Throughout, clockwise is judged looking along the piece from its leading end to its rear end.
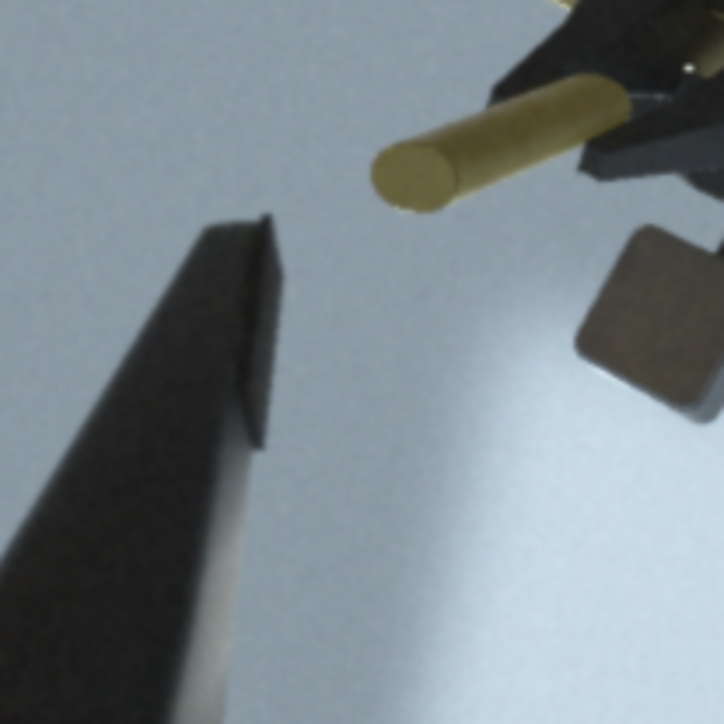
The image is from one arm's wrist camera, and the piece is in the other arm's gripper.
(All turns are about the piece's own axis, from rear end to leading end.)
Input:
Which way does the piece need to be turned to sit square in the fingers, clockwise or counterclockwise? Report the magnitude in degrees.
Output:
clockwise, 30°
